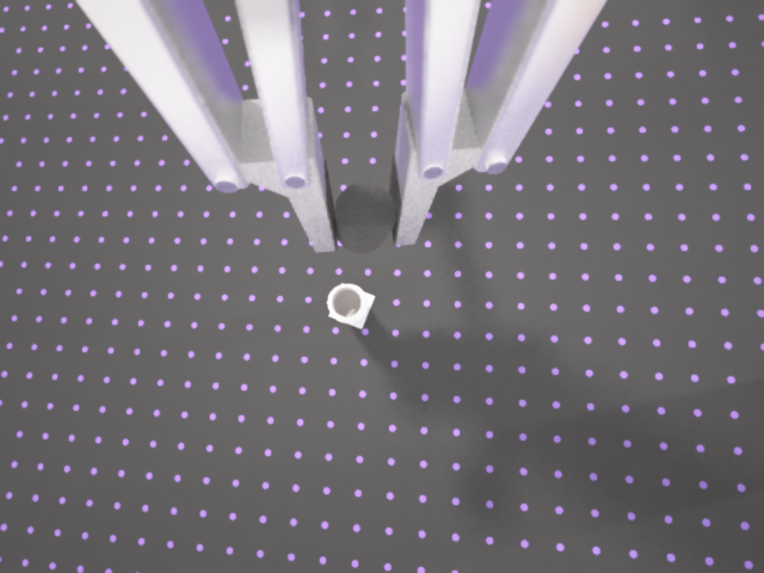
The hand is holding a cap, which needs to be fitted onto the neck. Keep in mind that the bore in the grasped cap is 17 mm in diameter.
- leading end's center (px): (361, 227)
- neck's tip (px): (346, 302)
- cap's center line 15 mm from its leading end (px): (364, 216)
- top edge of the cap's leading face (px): (361, 201)
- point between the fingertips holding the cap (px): (363, 225)
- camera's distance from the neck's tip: 15.6 cm
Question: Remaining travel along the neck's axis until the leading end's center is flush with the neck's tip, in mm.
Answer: Can't tell exactly from nearly end-on: probably 17 to 33 mm. A side view would settle it.
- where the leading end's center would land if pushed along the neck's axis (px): (361, 243)
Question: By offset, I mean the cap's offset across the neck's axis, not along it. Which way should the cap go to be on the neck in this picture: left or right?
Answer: left
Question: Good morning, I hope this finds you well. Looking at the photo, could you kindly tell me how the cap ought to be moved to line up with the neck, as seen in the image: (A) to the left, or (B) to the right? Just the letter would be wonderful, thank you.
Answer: A
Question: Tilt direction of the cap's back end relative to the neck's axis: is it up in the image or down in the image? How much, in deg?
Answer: 0 deg
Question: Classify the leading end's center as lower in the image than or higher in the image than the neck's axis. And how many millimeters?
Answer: higher, 27 mm
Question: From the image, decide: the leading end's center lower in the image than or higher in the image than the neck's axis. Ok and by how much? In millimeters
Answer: higher, 27 mm
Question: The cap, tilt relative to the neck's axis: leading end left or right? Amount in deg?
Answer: left, 4 deg
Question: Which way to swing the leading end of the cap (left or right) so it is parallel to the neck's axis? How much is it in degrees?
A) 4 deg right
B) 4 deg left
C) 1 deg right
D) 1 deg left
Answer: A
